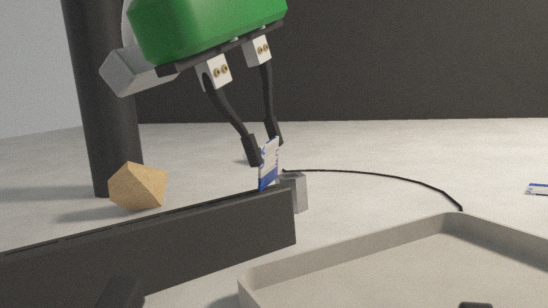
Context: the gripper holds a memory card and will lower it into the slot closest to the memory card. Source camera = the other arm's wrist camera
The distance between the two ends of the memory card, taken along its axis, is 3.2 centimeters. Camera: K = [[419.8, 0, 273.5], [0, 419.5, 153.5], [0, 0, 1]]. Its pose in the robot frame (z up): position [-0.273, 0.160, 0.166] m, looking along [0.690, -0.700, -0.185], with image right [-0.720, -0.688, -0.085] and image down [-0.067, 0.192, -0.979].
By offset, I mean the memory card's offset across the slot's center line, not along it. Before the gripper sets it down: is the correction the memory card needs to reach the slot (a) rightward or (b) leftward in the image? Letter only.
b
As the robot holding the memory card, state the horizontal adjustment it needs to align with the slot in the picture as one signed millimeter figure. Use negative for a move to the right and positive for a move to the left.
+5.7 mm
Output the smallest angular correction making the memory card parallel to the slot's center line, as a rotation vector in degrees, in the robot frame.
[5, 14, 0]
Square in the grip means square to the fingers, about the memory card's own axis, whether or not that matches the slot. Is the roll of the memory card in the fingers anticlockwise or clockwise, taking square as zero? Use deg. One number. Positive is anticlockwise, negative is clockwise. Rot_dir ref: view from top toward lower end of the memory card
-3
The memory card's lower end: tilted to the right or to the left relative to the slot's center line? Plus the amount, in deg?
left, 6 degrees
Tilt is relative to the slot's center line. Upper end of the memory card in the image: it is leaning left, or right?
right
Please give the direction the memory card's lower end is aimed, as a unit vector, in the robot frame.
[0.24, -0.09, -0.97]
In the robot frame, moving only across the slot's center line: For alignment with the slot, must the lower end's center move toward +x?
yes
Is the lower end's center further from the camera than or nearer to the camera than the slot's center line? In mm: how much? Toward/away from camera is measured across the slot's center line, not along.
Can't tell exactly from this view: somewhere between 9.0 mm nearer and 2.0 mm further. A closer look or another angle would help.
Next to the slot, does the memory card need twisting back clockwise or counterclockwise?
clockwise
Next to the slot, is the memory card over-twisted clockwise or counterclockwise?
counterclockwise
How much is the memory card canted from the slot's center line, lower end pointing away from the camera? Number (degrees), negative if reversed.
14
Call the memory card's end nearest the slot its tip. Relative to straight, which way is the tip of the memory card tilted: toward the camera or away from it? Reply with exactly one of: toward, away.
away
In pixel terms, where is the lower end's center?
(268, 184)
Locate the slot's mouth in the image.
(260, 190)
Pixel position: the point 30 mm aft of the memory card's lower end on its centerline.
(268, 144)
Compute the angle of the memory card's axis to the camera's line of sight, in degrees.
62 degrees
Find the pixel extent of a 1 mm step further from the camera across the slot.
0.4
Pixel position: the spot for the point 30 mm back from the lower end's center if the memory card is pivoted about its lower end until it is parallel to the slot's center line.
(264, 141)
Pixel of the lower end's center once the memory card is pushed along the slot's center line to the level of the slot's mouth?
(268, 190)
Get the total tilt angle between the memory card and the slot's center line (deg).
15 degrees
